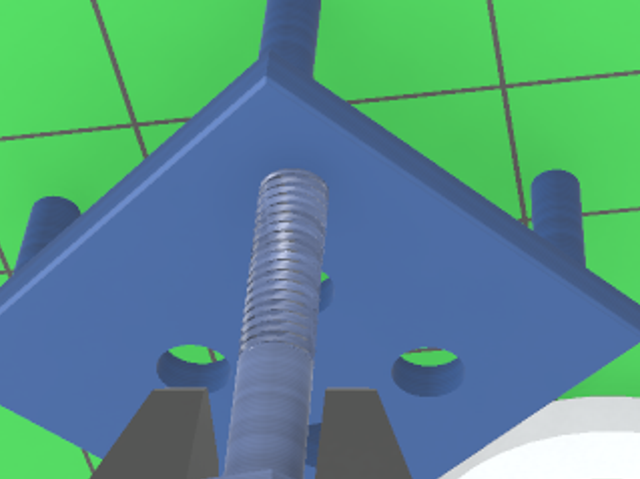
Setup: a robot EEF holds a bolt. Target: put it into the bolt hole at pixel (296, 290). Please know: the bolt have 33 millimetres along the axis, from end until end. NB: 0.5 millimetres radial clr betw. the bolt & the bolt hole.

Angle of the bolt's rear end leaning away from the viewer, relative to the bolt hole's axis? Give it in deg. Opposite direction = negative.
8
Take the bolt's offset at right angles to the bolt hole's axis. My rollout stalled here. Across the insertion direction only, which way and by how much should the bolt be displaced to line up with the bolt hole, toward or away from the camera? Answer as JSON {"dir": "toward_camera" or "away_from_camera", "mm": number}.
{"dir": "away_from_camera", "mm": 12.9}
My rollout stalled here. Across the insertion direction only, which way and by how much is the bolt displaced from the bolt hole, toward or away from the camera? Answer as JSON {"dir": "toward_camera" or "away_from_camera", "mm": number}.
{"dir": "toward_camera", "mm": 12.9}
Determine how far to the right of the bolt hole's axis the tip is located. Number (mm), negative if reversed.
-1.1
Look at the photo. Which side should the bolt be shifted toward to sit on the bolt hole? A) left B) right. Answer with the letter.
B
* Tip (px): [294, 188]
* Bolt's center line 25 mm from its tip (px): [266, 454]
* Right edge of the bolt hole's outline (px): [334, 294]
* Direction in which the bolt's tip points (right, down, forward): [0.00, -0.70, 0.71]
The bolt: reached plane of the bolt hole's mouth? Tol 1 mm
Yes
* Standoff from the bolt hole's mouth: 0.5 mm
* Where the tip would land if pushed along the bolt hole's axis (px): [295, 184]
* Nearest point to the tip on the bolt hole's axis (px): [295, 294]
